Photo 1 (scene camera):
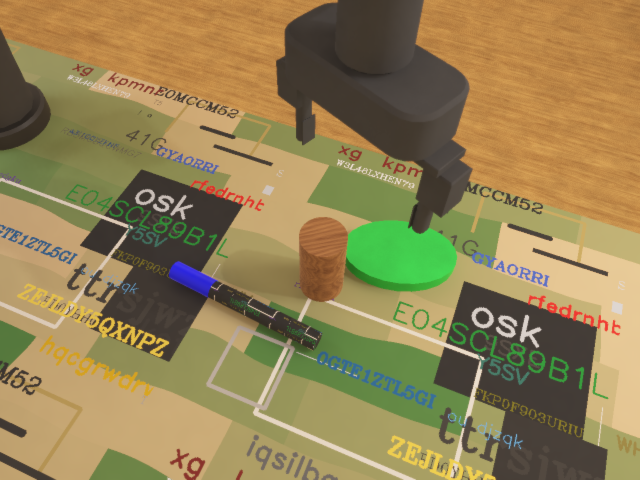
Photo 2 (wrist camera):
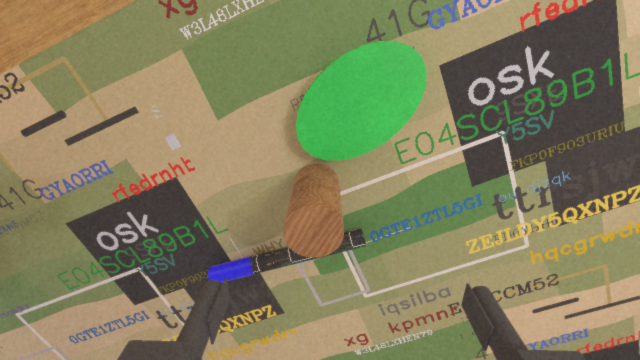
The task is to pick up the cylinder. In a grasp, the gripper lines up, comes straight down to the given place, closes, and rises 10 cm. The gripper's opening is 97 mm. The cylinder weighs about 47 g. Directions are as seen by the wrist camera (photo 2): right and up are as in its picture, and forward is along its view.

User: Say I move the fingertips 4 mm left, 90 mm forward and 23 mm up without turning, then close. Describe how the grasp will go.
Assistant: It's held firmly, and lifts cleanly.

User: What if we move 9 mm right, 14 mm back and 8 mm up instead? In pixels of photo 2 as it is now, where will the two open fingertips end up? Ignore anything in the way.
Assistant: (243, 281) and (506, 287)

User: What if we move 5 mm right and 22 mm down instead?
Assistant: (241, 341) and (476, 347)

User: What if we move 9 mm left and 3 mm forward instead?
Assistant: (208, 286) and (437, 291)

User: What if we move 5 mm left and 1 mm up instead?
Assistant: (217, 285) and (451, 290)

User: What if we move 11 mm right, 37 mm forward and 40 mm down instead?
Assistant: (269, 341) and (454, 345)

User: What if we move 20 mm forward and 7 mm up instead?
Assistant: (240, 260) and (444, 264)
